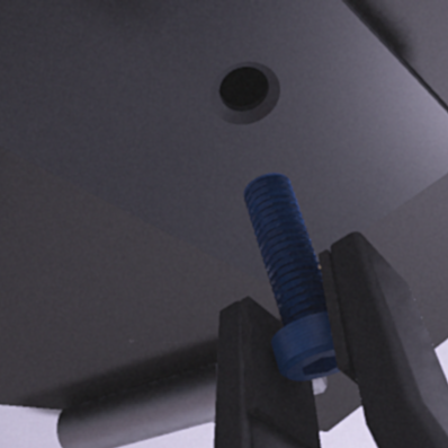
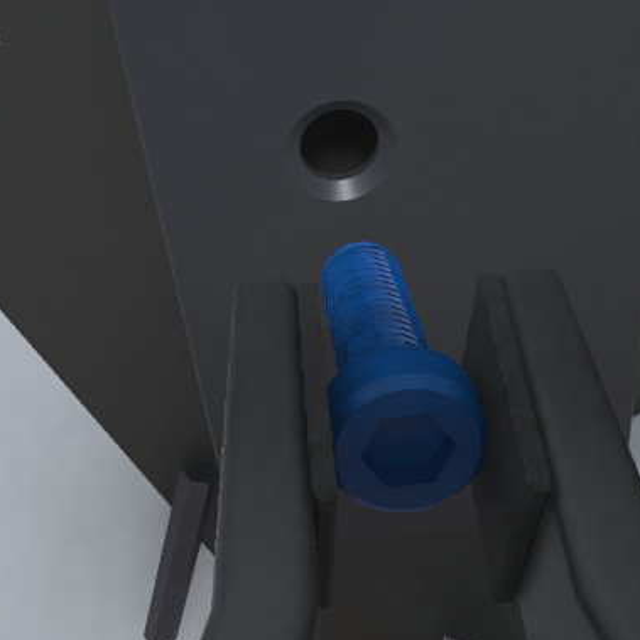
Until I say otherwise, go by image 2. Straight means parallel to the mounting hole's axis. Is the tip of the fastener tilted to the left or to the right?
The tip is tilted to the left.
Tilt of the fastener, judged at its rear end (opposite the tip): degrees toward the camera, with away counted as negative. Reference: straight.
11.0°
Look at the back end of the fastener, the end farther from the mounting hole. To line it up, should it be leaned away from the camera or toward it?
Away
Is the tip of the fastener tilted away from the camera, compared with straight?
Yes
